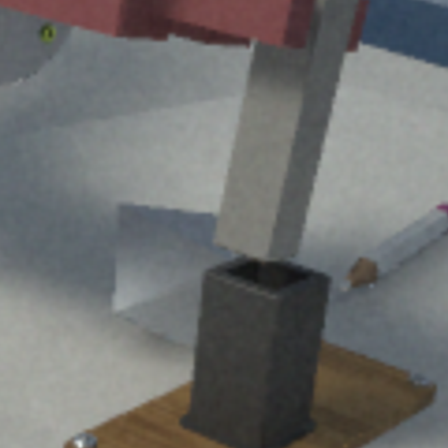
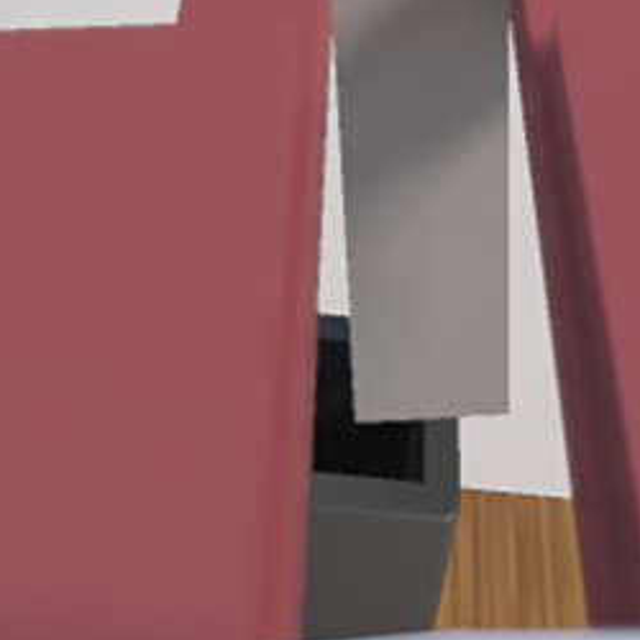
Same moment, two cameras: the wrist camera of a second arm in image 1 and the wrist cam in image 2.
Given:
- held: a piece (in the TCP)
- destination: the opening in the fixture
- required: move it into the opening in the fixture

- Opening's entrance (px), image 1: x=268, y=273
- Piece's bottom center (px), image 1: x=254, y=252
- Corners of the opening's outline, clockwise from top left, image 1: x=221, y=271, x=259, y=256, x=314, y=275, x=277, y=291
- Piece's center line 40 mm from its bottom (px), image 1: x=294, y=77
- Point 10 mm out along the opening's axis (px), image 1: x=273, y=233
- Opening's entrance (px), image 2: x=347, y=404
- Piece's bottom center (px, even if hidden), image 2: x=430, y=360
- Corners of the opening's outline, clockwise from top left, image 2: x=277, y=332, x=426, y=348, x=424, y=483, x=260, y=467
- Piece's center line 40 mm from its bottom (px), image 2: x=421, y=37
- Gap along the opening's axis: 7 mm
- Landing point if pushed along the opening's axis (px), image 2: x=421, y=410
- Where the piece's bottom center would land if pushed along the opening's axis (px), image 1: x=251, y=281
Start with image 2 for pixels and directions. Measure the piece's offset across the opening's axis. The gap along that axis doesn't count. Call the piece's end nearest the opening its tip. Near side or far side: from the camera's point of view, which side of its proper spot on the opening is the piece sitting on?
Far side
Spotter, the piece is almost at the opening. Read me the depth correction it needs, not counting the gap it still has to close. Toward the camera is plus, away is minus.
+1 mm
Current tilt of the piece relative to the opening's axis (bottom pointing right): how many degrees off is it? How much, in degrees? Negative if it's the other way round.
9
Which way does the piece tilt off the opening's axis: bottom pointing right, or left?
Right
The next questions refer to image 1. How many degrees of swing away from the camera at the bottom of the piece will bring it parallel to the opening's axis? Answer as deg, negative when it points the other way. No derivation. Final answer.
7
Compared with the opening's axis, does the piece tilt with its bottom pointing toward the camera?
Yes
